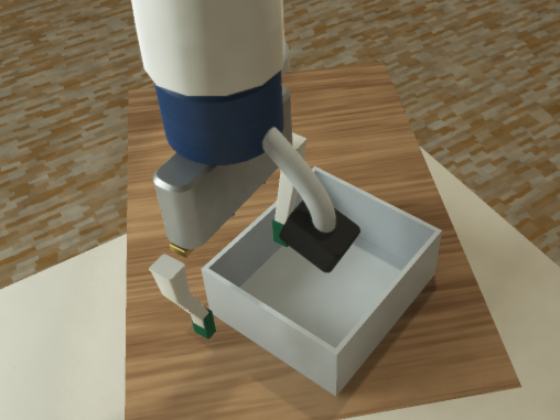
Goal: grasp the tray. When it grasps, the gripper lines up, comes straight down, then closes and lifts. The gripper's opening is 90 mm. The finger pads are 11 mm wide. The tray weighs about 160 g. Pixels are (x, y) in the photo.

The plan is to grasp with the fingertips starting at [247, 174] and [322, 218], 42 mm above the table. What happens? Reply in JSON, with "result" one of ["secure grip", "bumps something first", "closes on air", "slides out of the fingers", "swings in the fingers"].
{"result": "secure grip"}
